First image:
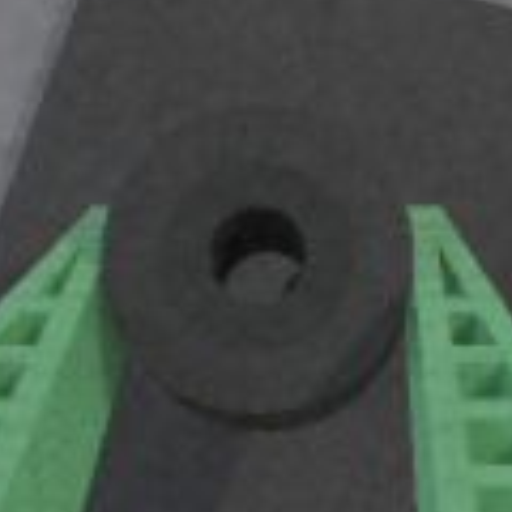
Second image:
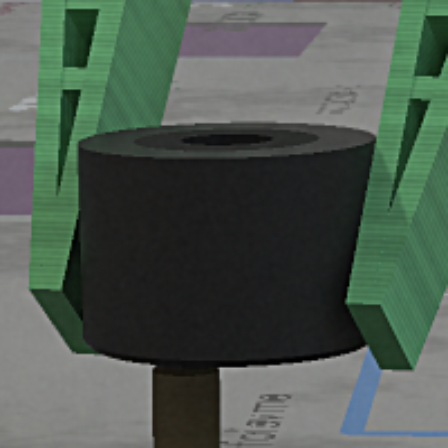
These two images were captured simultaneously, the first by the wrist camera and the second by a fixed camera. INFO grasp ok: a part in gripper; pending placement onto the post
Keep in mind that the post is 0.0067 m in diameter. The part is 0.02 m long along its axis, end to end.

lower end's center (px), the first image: (267, 294)
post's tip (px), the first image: (312, 296)
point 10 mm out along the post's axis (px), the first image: (310, 278)
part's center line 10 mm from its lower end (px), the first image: (262, 275)
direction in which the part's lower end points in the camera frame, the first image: [-0.01, 0.26, 0.97]
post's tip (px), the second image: (185, 364)
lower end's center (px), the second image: (231, 341)
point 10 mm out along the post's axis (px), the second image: (184, 264)
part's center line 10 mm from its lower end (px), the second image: (229, 241)
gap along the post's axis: 2.5 mm
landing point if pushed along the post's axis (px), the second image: (231, 366)
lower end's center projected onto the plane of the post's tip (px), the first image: (268, 298)
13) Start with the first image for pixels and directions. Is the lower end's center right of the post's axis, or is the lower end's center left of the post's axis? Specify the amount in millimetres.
4.7 mm left
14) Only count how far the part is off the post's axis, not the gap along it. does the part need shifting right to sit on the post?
yes
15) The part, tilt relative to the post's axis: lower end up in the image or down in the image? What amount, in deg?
0°
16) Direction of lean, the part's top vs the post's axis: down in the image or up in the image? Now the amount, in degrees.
0°
